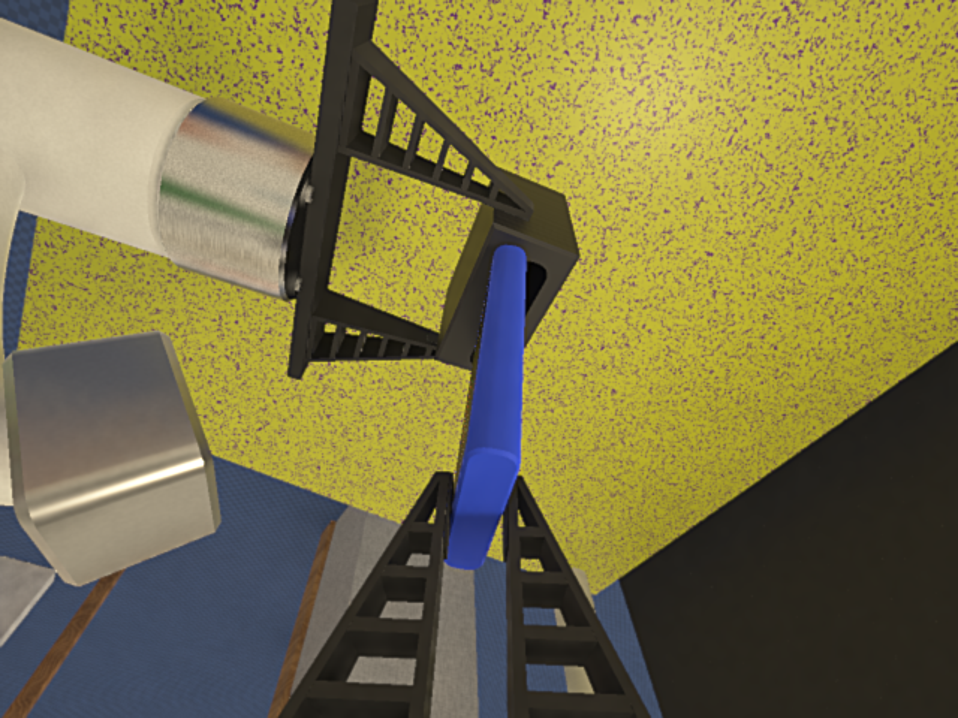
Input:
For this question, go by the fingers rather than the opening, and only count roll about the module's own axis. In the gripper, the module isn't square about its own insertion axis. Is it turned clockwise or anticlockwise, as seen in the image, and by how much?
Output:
clockwise, 8°

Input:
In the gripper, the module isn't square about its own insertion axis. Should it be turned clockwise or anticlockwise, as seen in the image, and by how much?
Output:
anticlockwise, 8°

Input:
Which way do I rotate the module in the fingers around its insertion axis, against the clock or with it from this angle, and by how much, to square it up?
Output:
Against the clock, 8°

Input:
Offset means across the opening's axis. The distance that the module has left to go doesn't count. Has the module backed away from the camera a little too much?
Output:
No

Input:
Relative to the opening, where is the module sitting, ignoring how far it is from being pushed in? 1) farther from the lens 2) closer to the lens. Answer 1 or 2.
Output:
2

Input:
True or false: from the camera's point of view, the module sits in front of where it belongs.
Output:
True

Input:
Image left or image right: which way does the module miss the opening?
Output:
Image left

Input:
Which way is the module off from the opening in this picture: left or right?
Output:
left

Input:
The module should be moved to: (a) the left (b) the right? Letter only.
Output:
b

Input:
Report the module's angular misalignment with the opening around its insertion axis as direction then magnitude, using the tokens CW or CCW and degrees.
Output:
CCW 12

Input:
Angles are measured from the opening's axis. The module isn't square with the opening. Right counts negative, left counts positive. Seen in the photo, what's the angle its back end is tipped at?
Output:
3°

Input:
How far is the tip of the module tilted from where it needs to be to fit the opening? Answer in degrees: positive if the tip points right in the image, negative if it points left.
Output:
+3°
